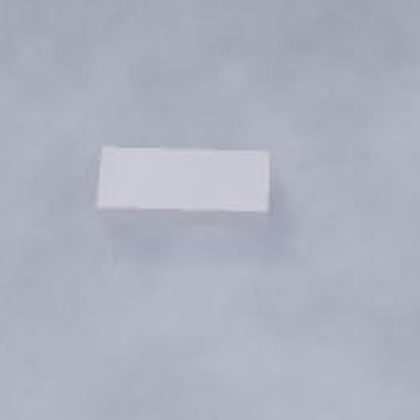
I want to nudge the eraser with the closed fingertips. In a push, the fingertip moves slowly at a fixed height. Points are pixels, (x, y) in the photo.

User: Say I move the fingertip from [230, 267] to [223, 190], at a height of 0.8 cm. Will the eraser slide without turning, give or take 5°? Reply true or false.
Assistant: false
